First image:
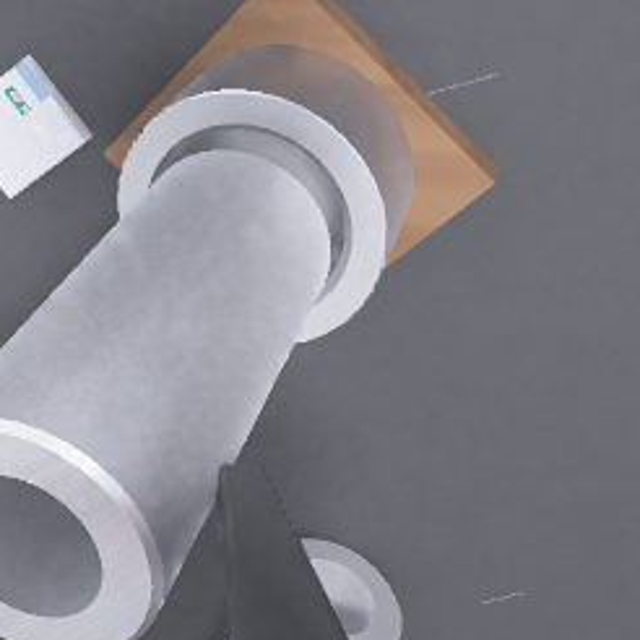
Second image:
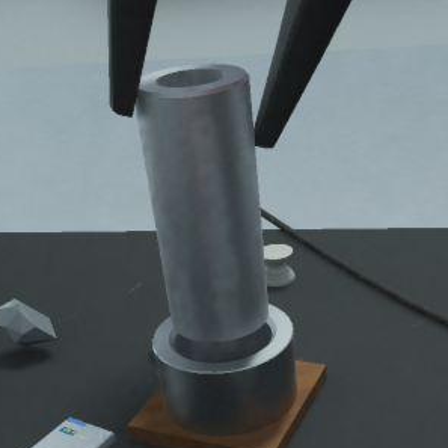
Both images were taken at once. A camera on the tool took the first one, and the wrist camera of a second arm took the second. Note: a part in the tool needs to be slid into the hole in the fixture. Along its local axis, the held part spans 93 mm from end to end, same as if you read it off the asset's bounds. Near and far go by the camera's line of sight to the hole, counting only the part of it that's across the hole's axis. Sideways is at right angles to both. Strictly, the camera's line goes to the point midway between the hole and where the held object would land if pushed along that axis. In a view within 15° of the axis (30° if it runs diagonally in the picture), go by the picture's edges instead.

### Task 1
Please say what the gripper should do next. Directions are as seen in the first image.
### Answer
It's lined up and straight, so push it straight in.

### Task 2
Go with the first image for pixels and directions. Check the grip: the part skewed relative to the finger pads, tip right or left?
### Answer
right
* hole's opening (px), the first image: [245, 225]
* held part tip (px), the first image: [234, 241]
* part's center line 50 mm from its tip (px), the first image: [141, 375]
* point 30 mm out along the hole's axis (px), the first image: [197, 294]
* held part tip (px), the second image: [220, 315]
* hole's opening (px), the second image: [222, 332]
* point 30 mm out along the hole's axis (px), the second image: [214, 267]
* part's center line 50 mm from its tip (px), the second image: [205, 198]
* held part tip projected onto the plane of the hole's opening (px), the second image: [222, 332]
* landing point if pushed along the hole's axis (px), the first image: [245, 225]

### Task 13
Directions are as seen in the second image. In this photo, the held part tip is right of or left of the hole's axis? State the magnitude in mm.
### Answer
0.0 mm
